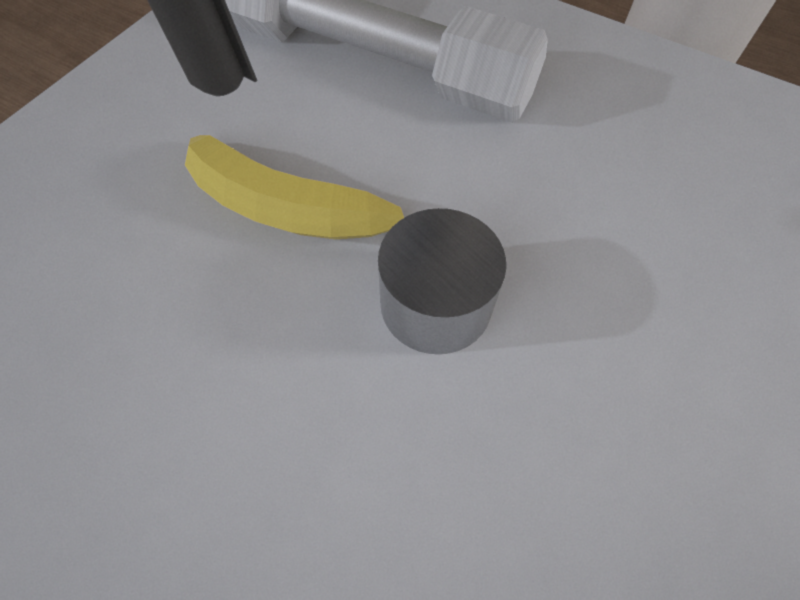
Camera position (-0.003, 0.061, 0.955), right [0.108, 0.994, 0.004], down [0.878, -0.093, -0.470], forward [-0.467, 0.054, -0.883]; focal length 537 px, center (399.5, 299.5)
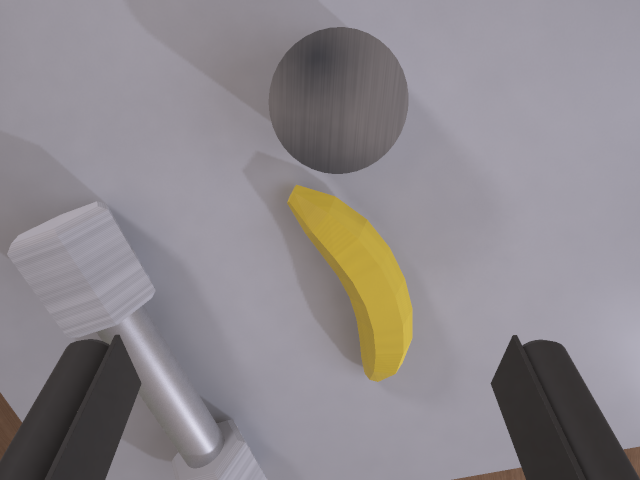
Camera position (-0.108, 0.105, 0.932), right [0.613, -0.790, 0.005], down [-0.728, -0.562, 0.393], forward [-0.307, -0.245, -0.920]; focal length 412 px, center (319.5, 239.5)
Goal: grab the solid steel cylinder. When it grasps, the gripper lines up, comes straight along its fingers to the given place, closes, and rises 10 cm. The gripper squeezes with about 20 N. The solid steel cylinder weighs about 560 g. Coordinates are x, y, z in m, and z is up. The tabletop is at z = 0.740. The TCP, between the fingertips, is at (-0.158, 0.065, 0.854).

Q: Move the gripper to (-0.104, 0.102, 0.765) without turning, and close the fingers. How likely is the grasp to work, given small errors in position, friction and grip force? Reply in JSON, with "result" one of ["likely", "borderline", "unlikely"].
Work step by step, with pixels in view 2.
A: Open fingertips: (211, 58) and (445, 59)
Their height above the table: 0.025 m
Way in: clear.
The fingers overlap it by 0.014 m from their tips.
Width at the pads: 0.049 m
Once gripped, the pads press on it about 5° from head-on.
Weight: about 560 g
Center of mass: (336, 101)
The pads can hold that.
Answer: {"result": "likely"}
